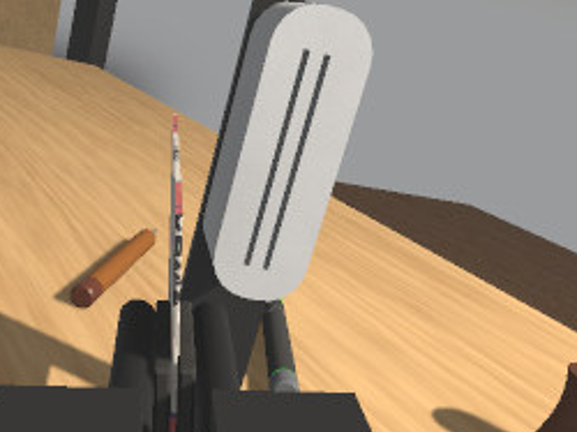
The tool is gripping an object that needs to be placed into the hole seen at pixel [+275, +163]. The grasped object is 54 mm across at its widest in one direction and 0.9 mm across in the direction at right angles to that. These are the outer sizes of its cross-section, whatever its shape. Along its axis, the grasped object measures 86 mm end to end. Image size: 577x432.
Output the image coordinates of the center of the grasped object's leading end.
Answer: (171, 233)

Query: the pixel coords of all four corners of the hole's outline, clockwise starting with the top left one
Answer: (303, 52), (309, 53), (249, 263), (244, 262)

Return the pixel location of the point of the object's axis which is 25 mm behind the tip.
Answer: (171, 267)

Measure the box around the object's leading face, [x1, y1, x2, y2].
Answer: [166, 121, 176, 334]

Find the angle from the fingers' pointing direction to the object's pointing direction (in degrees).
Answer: 0

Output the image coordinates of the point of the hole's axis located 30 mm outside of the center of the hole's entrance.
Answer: (296, 189)

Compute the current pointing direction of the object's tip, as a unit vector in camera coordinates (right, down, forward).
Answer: [-0.02, -0.41, 0.91]

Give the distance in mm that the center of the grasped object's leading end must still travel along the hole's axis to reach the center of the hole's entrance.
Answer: Unclear when looking along the axis: probably 14 to 37 mm. A side view would help.

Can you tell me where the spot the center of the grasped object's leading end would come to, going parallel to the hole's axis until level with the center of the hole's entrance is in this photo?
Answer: (168, 214)

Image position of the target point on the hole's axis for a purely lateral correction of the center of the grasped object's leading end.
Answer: (287, 177)

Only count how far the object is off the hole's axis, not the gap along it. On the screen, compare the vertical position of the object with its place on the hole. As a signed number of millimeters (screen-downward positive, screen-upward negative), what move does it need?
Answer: -12.7 mm

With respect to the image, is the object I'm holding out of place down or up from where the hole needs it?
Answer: down

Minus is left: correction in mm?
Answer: 26.7 mm

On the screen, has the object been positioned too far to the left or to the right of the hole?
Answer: It has been positioned too far to the left.

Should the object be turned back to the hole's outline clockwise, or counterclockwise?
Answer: clockwise

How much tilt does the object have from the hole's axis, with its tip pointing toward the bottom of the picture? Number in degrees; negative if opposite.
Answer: 0

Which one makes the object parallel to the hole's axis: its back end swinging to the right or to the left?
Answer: Right

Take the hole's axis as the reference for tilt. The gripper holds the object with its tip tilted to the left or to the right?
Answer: The tip is tilted to the right.
